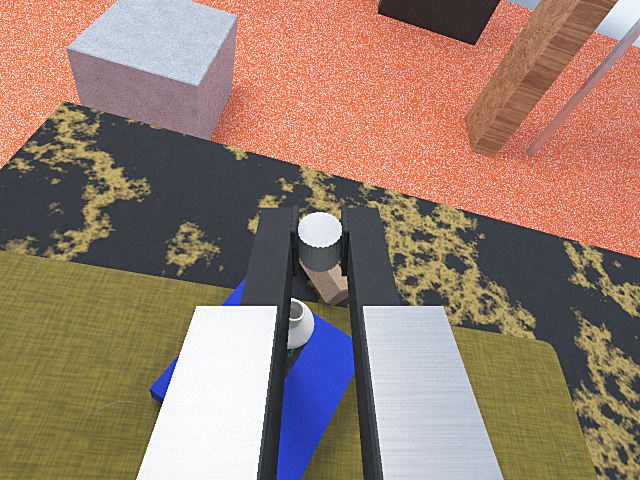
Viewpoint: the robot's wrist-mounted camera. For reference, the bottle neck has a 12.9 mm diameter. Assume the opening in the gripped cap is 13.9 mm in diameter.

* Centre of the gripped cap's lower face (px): (319, 254)
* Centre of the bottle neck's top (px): (293, 310)
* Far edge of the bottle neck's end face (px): (297, 300)
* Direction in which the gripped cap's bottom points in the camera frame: [0.00, 0.59, 0.81]
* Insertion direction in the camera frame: [-0.25, 0.58, 0.77]
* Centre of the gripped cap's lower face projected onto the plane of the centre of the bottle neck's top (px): (298, 302)

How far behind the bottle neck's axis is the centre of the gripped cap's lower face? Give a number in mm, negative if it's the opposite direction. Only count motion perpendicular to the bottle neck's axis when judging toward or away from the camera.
5.4

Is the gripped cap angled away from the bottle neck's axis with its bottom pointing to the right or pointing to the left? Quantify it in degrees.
Right, 13.4 deg

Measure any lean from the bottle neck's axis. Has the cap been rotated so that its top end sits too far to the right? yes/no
no

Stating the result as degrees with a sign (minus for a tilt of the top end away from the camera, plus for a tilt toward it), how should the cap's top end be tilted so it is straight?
-5.6°

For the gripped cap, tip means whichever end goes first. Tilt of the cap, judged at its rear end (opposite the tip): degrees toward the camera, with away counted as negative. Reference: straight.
5.6°
